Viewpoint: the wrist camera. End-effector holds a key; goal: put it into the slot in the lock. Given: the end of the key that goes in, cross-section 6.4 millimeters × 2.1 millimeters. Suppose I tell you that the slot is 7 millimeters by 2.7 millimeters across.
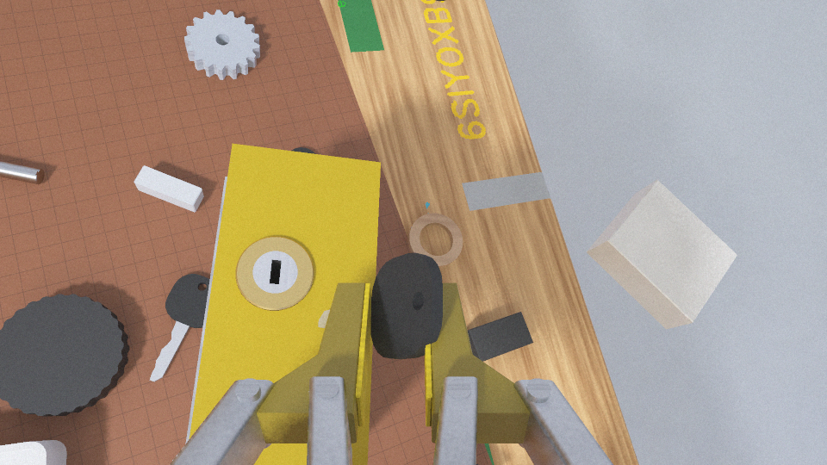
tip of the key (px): [321, 324]
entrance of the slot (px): [275, 271]
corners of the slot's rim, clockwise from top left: [271, 259], [281, 260], [279, 284], [269, 283]
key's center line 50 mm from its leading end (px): [436, 299]
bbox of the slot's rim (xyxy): [269, 259, 281, 284]
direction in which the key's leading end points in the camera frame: [-0.61, 0.24, 0.76]
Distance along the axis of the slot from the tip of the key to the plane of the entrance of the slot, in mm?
Unclear when looking along the axis: about 0 to 13 mm. A side view would help.
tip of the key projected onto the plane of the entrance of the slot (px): [321, 324]
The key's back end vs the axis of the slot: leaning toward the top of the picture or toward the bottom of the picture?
down
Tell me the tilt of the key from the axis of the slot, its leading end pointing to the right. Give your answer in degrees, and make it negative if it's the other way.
-23.9
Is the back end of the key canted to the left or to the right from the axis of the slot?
right
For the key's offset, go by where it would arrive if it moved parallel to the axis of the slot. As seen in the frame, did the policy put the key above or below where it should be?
Below
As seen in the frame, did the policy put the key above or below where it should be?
Below
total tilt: 24.0°
